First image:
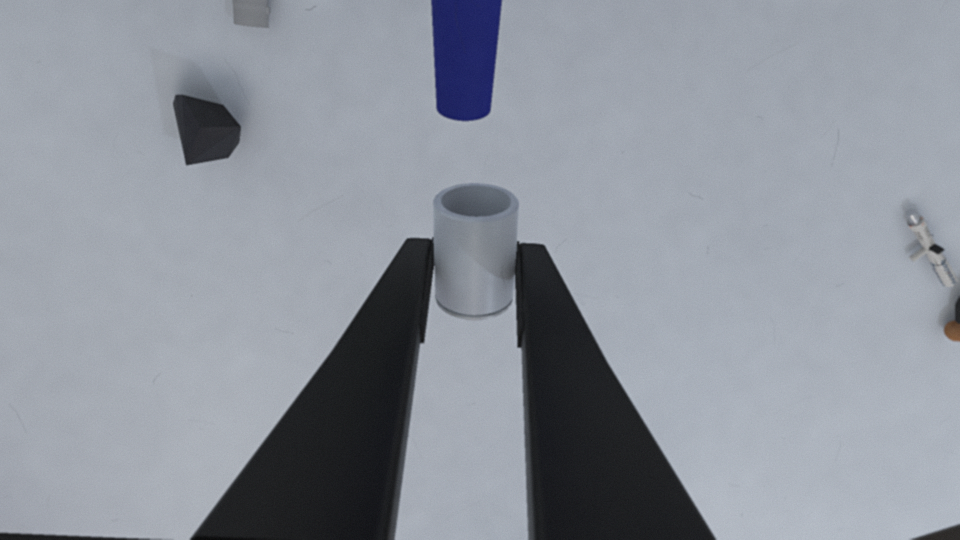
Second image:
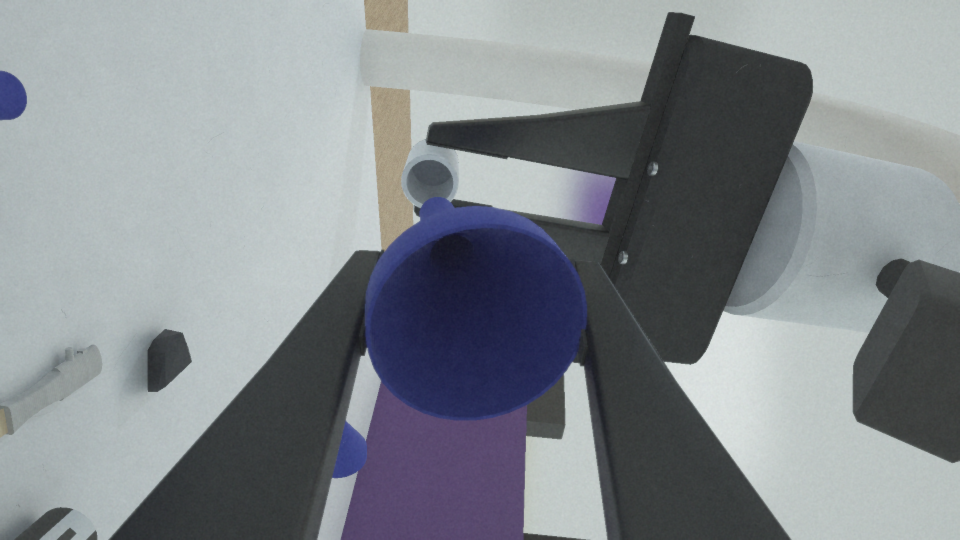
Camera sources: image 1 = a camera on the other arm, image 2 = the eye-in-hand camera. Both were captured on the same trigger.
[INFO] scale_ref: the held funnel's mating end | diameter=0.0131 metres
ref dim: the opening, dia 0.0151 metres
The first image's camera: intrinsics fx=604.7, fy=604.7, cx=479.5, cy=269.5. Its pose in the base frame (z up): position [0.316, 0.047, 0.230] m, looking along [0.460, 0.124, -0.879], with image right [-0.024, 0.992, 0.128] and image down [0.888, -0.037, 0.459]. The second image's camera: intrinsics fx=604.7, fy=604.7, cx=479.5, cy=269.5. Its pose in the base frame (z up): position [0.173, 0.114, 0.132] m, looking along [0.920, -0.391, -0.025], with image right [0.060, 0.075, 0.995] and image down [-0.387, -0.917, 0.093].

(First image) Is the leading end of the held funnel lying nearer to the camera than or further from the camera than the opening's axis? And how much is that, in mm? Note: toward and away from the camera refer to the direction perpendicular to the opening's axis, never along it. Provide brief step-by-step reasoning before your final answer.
The first image: tip at (463, 108), opening at (476, 200)
The second image: tip at (437, 213), opening at (429, 182)
Let g be the gap along the axis, d the offset away from the first image's camera, and s the offset to the right in the first image
s ≈ -2.8 mm
In the first image it looks 17.4 mm out along the axis: 0.9 g + 0.44 d + 0.01 s = 17.4
In the second image it looks 3.6 mm across the axis (right is positive): -1.0 d = 3.6
Solving: g = 21.1 mm, d = -3.6 mm
=> Nearer, 3.6 mm
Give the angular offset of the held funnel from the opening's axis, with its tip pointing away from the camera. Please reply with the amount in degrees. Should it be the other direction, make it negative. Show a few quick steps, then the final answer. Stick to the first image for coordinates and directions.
If it were straight, the held funnel would be seen about 72° from end-on
It's seen about 64° from end-on
Its rear end leans 72 - 64 = 8° nearer to the camera, so its tip points further from the camera
=> 8
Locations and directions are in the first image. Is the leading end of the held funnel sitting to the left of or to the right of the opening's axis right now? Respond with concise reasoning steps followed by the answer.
Tip at (463, 108), opening at (476, 200)
Gap along the axis ≈ 21.1 mm
Pushed straight in, it lands at (462, 207)
Its miss has a component of 13.1 px to the left
Scale that way ≈ 4.72 px/mm
Offset = 13.1 / 4.72 = 2.8 mm
=> Left
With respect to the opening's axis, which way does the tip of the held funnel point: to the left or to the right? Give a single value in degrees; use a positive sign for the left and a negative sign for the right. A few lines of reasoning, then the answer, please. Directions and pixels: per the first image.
Tip at (463, 108)
10 mm back along its center line: (465, 56)
If it were straight, that would be at (464, 54)
The difference has a component of 1.1 px to the right
At about 5.53 px/mm, that's 1.1 / 5.53 = 0.2 mm
Its rear end leans asin(0.2 / 10) = 1° that way, so its tip points to the left
=> 1
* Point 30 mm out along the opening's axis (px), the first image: (478, 56)
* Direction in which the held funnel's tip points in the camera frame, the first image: [-0.04, 0.75, 0.66]
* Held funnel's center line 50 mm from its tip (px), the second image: (464, 288)
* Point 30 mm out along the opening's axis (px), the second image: (425, 212)
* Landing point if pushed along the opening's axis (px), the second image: (439, 192)
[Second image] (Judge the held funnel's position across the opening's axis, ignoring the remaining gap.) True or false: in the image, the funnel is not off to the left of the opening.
True
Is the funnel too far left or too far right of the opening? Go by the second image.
right
